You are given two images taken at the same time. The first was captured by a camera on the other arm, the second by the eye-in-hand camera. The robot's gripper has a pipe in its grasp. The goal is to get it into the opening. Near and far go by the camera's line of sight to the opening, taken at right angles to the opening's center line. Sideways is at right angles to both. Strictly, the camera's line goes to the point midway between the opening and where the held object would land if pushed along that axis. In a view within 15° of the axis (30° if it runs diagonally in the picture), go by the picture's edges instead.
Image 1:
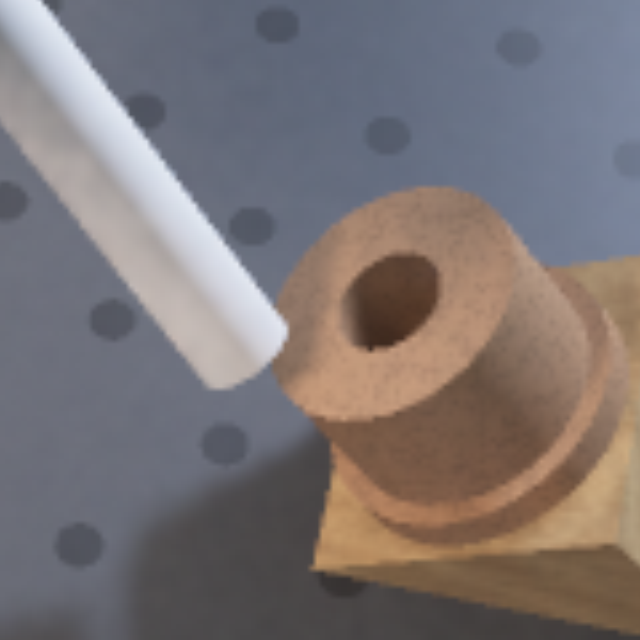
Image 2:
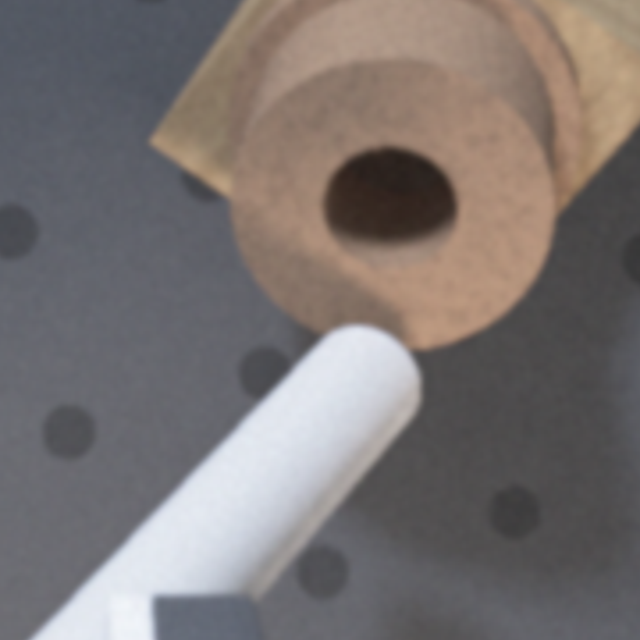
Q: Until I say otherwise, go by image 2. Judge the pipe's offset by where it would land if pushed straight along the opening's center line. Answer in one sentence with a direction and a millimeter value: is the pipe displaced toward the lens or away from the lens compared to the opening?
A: It is displaced 13 mm away from the lens.

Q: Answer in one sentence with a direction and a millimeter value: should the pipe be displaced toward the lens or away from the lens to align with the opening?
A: It should be displaced 13 mm toward the lens.

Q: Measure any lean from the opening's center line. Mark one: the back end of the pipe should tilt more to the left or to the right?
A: right

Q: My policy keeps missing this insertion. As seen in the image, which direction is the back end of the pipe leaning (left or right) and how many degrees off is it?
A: Left, 16.9 degrees

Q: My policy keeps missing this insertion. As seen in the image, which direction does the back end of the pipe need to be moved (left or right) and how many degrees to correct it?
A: Right, 16.9 degrees
